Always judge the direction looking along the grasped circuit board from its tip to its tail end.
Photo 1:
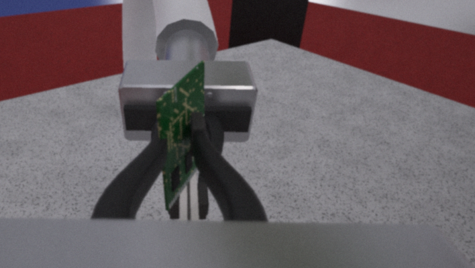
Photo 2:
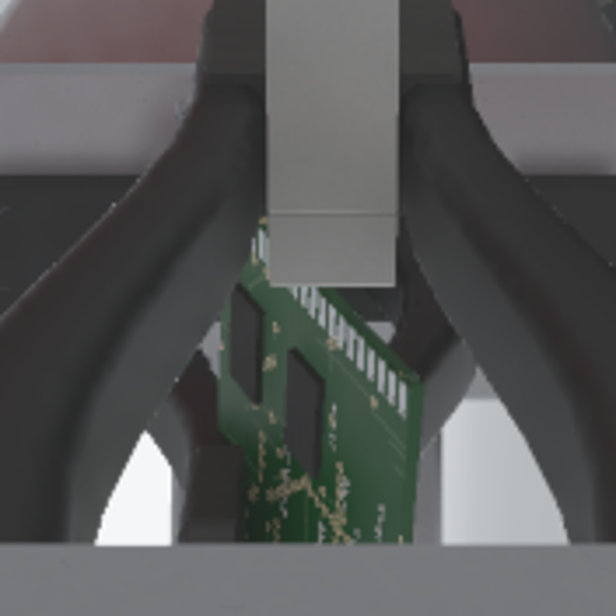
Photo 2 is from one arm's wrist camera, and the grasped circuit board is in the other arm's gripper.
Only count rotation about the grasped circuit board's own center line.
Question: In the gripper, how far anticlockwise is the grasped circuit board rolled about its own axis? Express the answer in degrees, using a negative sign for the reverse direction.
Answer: 29

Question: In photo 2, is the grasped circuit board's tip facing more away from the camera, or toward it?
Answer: Toward
